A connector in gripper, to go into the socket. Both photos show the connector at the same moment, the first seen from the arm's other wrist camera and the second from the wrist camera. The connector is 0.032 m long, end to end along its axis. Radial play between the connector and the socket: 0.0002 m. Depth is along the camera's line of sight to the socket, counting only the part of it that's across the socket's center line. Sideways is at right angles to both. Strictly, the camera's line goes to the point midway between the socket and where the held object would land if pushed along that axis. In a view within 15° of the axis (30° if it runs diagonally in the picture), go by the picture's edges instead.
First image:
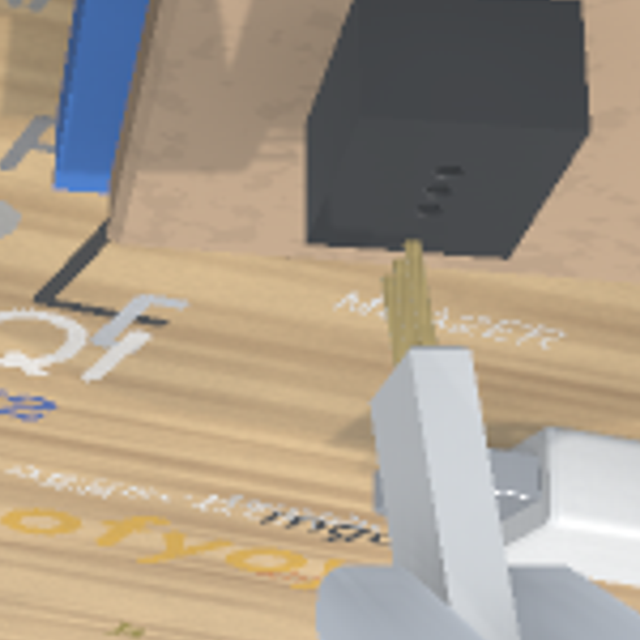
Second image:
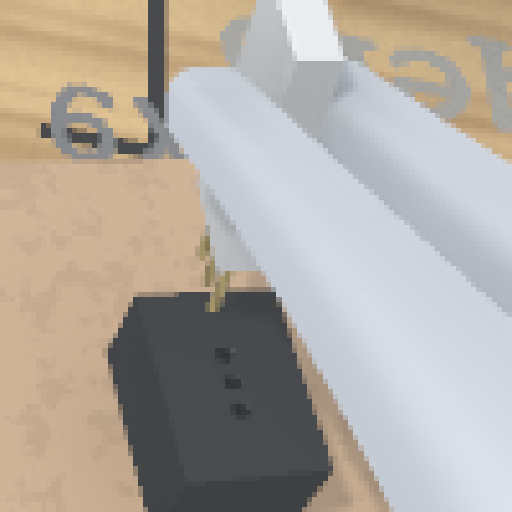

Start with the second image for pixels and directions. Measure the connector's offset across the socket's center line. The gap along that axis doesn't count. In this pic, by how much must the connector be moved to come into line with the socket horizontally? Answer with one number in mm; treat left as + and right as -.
-5.9 mm
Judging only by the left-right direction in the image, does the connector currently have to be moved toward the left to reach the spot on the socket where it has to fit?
No
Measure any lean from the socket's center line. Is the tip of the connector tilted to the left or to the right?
The tip is tilted to the right.
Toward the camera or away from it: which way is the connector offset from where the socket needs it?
Away
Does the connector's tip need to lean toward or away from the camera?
It needs to lean toward the camera.
